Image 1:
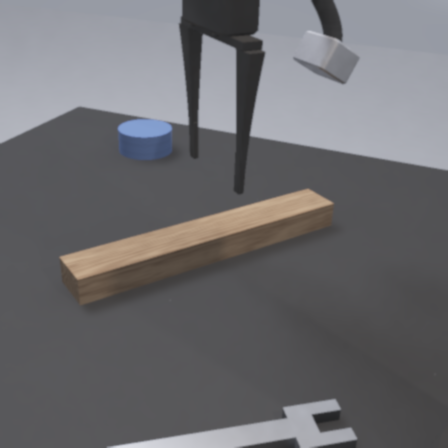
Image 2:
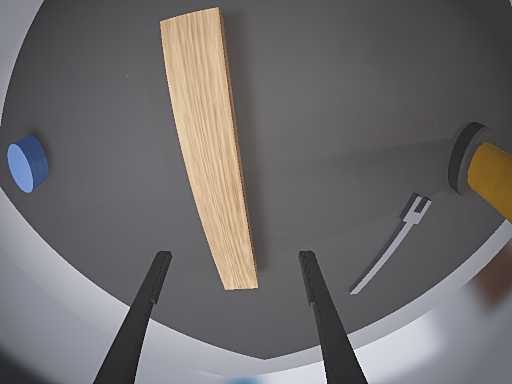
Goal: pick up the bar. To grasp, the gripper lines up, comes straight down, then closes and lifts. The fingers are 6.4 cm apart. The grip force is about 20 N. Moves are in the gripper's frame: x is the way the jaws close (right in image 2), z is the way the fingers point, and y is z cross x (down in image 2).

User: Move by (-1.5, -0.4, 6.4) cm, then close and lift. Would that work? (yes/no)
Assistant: yes

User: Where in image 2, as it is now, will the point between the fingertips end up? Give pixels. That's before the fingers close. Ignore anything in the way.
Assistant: (218, 185)
